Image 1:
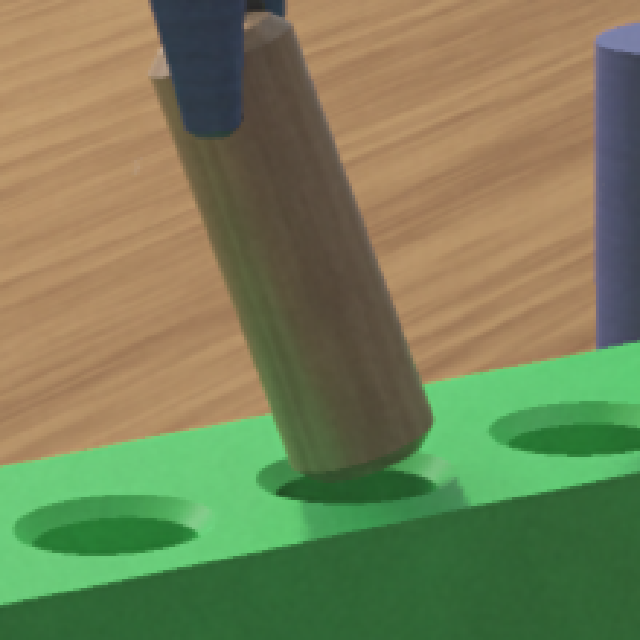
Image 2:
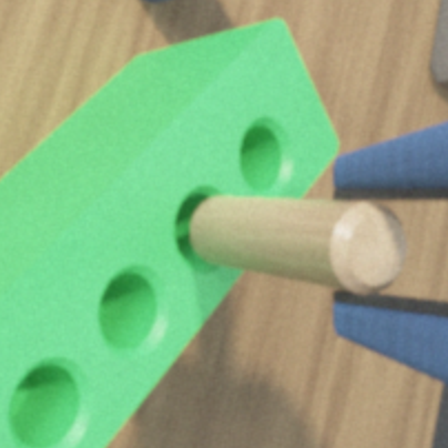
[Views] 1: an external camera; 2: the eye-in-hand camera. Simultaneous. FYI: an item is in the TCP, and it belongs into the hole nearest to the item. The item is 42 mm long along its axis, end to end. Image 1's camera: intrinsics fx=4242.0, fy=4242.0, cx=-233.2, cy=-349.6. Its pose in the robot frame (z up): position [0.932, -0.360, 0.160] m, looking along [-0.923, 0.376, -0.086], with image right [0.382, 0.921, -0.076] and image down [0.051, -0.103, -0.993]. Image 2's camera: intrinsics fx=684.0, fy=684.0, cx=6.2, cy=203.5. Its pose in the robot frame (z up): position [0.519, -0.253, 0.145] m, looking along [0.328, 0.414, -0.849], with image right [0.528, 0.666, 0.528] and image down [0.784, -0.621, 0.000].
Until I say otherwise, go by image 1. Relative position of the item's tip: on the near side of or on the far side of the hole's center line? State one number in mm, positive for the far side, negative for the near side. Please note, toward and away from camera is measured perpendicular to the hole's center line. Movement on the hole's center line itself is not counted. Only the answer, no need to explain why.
-0.3
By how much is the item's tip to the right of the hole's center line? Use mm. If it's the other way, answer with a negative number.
1.3
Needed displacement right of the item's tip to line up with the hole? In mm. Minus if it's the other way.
-1.3
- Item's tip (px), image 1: [368, 458]
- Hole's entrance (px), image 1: [355, 475]
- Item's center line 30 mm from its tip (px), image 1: [259, 157]
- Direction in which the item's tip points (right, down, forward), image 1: [0.34, 0.94, 0.04]
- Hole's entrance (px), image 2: [205, 229]
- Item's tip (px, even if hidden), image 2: [216, 230]
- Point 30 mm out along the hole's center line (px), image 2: [340, 234]
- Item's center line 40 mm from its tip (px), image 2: [365, 247]
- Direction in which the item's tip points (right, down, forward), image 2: [-0.28, -0.03, 0.96]
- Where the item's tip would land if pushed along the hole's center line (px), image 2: [209, 229]
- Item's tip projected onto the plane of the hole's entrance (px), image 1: [369, 475]
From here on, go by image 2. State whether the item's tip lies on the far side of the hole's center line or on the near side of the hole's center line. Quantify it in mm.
Far side, 1.3 mm
